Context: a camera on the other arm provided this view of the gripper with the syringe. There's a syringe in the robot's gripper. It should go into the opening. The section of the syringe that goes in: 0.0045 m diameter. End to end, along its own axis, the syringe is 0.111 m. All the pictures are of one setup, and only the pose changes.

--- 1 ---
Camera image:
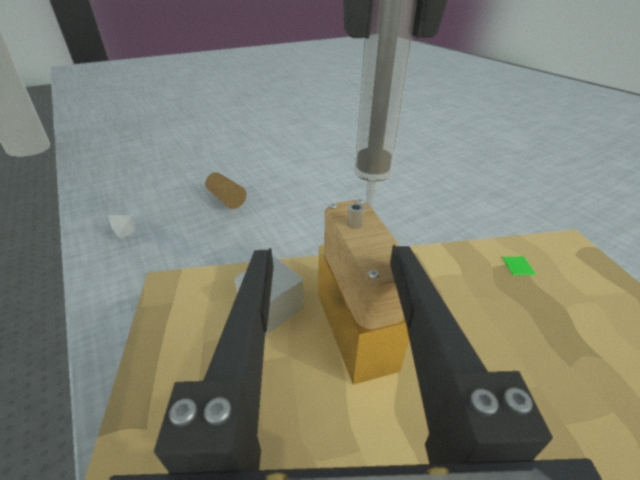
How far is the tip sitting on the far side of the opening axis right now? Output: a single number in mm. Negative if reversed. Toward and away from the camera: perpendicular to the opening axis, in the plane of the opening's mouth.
-1.0
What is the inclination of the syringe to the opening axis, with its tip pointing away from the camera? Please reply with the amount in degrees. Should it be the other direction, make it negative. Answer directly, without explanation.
0
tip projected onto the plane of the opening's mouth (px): (368, 209)
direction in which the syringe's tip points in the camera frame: [-0.01, 0.78, 0.62]

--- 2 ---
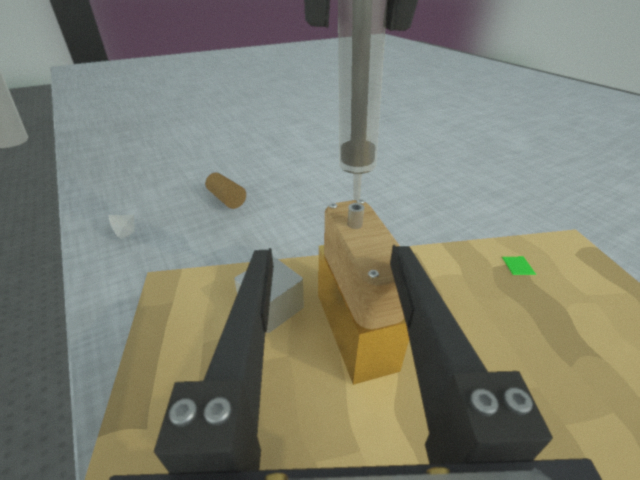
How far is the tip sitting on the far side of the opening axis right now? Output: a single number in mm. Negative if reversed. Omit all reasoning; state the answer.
1.4
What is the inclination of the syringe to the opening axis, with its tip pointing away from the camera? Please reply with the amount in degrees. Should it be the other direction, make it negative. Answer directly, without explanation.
2
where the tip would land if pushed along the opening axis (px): (356, 205)
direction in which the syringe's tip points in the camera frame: [0.04, 0.76, 0.65]

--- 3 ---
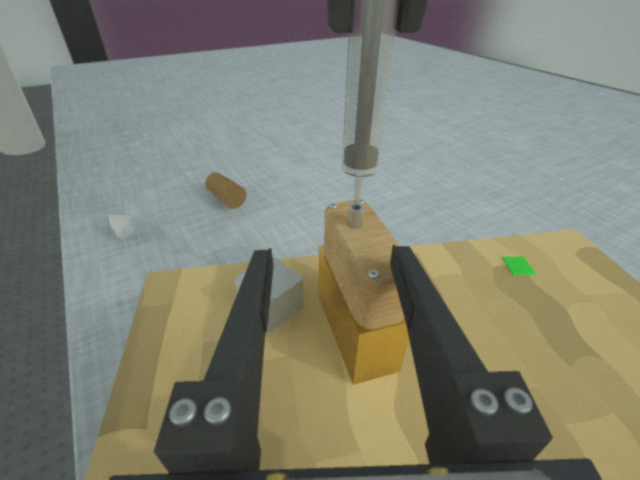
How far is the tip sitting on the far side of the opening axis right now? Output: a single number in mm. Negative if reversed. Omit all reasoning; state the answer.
0.0
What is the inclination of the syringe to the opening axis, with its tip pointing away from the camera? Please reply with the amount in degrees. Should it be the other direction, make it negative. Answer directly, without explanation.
0
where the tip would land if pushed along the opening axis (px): (356, 207)
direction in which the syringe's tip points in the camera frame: [-0.01, 0.78, 0.62]

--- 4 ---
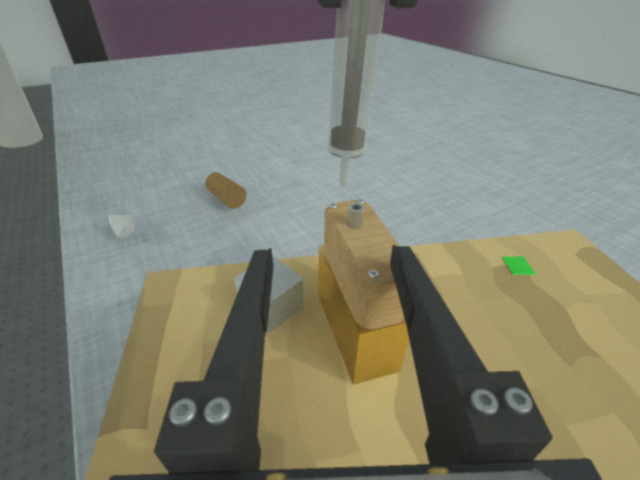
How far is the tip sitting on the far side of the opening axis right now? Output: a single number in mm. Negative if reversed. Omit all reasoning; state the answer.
3.3
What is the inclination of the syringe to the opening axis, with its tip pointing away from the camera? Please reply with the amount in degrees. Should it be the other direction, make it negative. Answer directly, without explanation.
-1
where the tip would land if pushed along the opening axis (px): (341, 202)
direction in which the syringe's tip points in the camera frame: [-0.05, 0.79, 0.61]

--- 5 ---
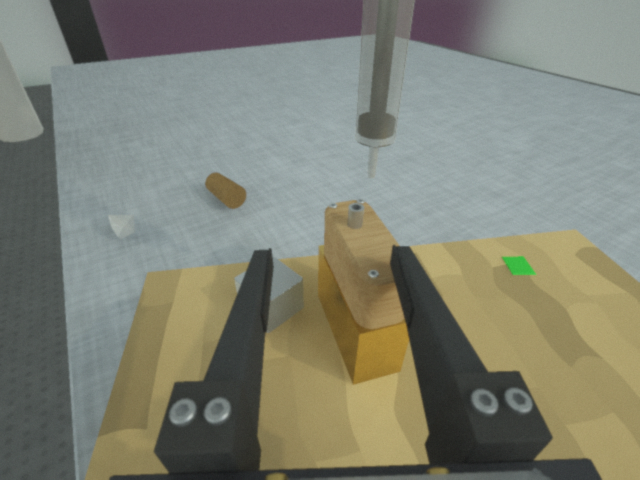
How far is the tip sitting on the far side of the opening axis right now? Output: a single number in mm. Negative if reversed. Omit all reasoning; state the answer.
-2.6
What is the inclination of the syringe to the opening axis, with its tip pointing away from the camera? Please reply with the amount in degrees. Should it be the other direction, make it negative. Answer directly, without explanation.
2
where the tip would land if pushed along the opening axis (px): (367, 211)
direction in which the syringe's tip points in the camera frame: [0.00, 0.77, 0.64]

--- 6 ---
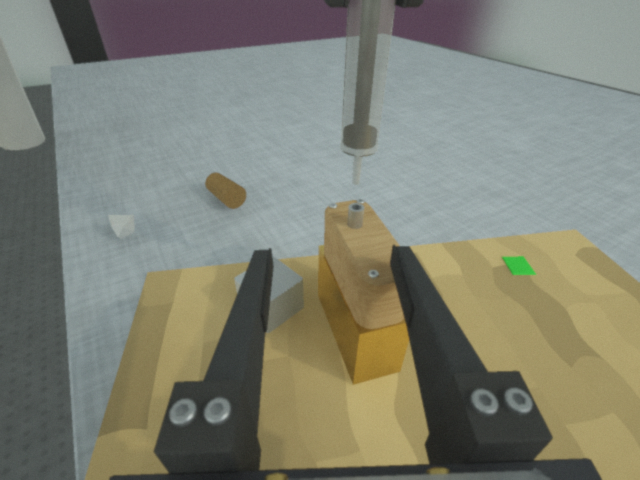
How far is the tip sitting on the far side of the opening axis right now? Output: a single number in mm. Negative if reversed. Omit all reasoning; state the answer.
6.5
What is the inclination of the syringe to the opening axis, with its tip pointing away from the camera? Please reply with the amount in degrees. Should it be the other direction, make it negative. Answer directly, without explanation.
1
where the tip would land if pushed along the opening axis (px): (354, 200)
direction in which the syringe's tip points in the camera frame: [-0.01, 0.77, 0.64]

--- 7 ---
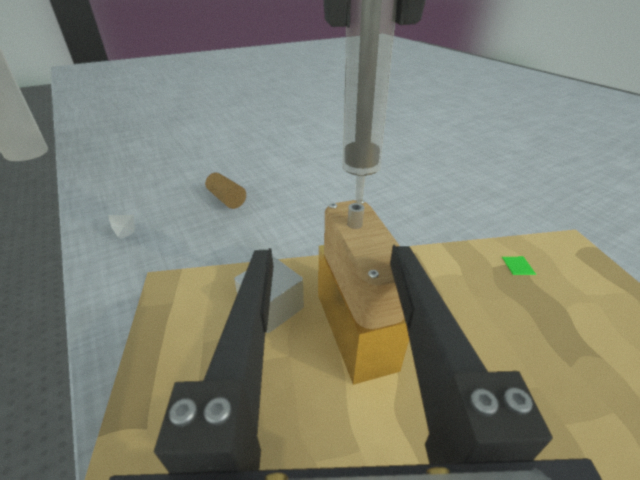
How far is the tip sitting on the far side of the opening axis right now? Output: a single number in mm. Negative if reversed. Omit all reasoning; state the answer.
-3.9
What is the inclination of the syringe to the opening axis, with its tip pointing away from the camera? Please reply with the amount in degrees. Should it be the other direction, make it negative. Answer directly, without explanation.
0
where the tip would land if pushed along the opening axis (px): (358, 211)
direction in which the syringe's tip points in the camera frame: [0.01, 0.78, 0.62]

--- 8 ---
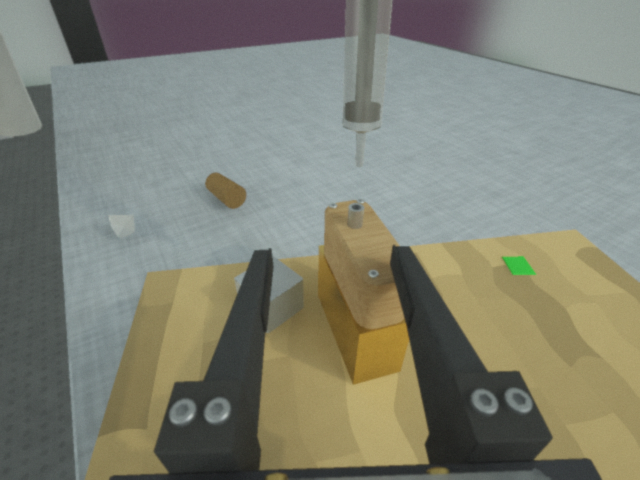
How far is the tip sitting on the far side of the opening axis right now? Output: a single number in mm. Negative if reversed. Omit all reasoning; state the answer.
2.1
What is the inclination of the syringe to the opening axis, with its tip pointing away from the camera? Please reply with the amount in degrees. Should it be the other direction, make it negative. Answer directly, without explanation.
-6
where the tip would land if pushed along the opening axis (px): (355, 204)
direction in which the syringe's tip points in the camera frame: [0.00, 0.84, 0.54]
